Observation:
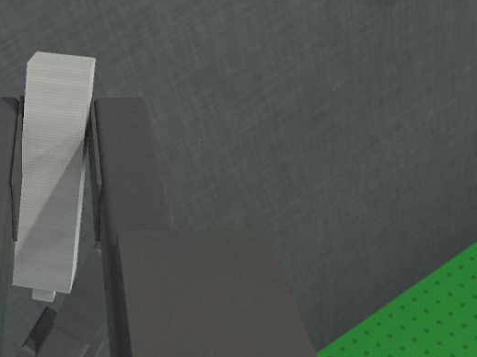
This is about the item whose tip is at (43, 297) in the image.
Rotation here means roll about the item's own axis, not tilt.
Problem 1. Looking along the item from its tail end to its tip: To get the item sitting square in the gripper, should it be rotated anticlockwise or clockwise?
anticlockwise

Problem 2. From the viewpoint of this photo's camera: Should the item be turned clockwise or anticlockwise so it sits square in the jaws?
anticlockwise
